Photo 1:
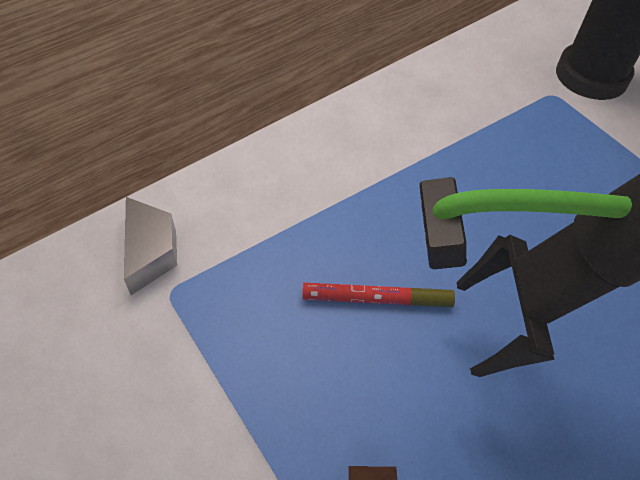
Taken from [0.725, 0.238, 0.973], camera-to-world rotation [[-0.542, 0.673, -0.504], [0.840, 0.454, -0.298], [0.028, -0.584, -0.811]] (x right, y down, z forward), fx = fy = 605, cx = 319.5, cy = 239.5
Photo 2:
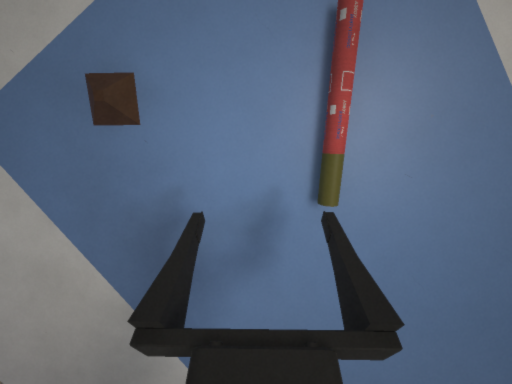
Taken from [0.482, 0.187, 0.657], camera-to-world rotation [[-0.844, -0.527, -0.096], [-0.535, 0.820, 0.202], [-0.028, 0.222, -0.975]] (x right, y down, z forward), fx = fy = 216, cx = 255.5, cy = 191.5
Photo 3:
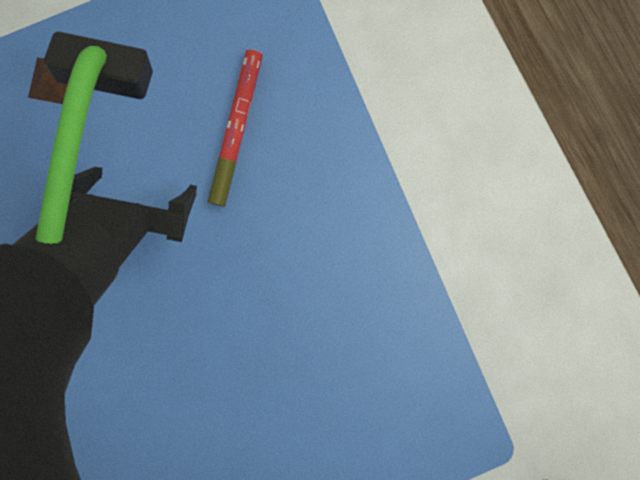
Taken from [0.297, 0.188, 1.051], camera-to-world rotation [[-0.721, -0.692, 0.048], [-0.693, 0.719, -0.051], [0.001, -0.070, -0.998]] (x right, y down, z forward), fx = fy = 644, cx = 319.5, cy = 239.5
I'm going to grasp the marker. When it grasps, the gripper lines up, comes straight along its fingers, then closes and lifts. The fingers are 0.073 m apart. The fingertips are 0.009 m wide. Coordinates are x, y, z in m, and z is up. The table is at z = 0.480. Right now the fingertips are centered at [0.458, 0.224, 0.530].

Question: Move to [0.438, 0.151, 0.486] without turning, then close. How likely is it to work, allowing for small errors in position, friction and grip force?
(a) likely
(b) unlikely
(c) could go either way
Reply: a

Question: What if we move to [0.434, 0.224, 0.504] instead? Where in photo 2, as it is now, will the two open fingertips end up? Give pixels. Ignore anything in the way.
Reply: [240, 220] and [338, 220]

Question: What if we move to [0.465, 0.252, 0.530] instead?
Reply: [174, 244] and [287, 244]
